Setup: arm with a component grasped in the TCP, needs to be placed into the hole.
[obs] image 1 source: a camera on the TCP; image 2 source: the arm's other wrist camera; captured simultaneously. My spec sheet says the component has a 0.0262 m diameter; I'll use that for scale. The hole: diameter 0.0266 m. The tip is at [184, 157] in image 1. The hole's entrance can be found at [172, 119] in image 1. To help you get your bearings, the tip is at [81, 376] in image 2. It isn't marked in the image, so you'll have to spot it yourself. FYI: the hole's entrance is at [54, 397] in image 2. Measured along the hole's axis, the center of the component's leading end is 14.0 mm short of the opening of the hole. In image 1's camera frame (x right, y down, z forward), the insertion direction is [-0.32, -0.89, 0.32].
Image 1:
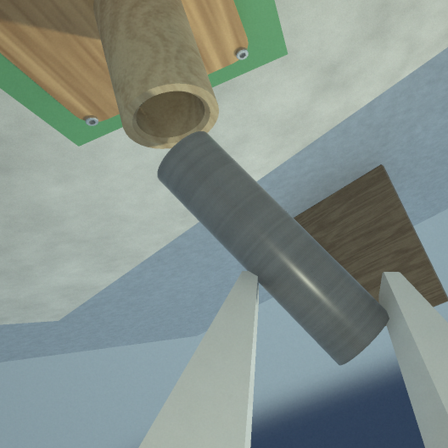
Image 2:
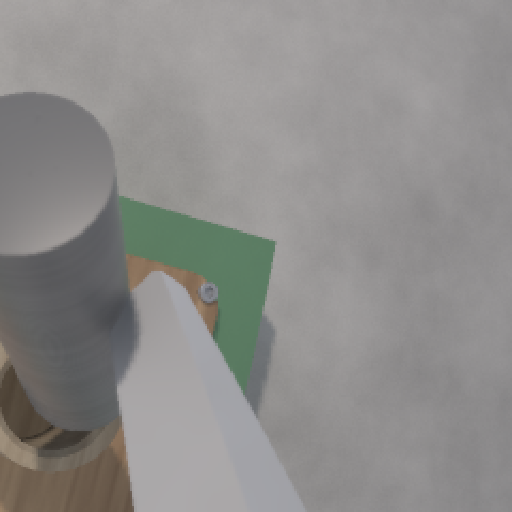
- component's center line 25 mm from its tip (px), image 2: [71, 340]
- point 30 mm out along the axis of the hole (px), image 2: [87, 401]
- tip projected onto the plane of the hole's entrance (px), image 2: [66, 375]
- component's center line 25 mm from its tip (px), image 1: [228, 201]
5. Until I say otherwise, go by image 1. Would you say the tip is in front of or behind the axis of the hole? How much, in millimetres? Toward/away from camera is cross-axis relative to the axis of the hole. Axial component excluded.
behind, 6.0 mm
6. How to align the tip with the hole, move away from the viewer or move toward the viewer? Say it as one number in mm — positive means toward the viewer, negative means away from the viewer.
6.0
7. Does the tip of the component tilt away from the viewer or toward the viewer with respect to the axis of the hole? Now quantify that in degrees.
toward, 7°
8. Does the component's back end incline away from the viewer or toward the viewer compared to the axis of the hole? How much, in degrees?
away, 7°
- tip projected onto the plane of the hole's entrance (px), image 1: [175, 128]
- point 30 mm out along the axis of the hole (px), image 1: [192, 184]
